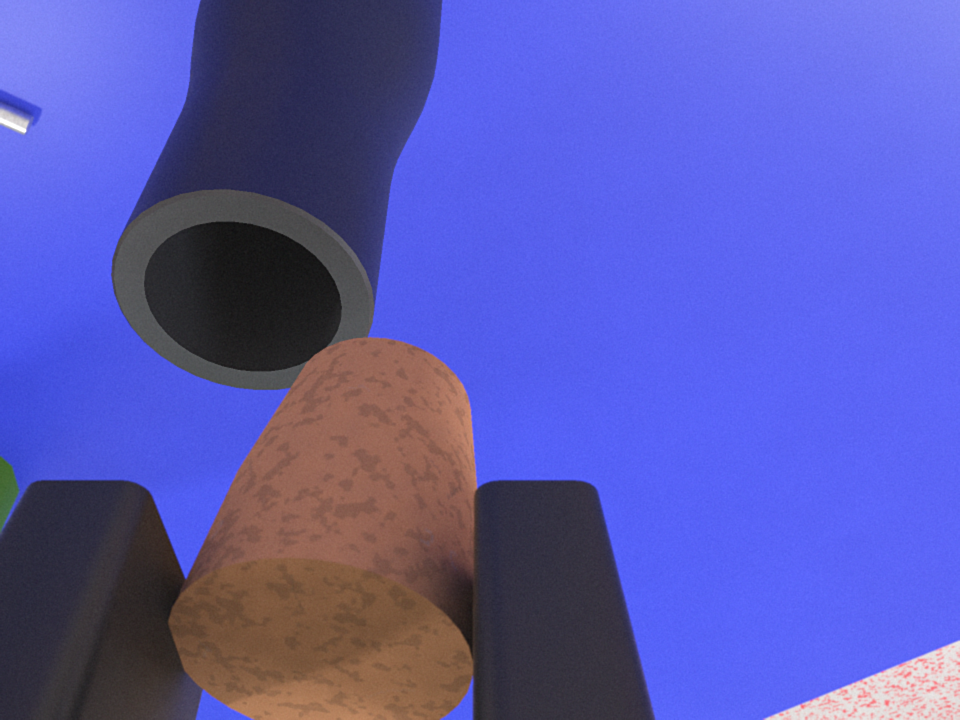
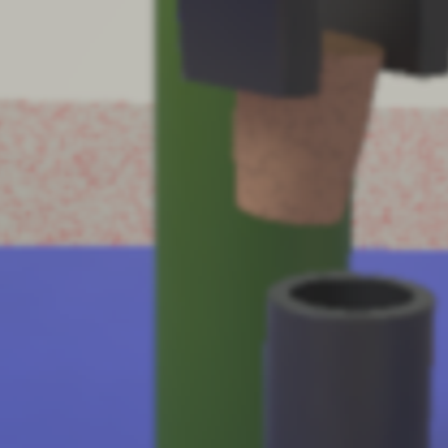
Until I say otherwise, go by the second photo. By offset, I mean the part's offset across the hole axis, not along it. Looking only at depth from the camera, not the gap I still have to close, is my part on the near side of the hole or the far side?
It's on the near side.
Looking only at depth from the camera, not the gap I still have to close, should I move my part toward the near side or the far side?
Toward the far side.
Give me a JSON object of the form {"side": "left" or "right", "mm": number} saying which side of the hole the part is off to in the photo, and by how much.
{"side": "left", "mm": 9.7}
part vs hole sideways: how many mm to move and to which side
9.7 mm, right
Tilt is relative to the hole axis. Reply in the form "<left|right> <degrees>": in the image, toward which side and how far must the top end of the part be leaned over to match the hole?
left 6.9
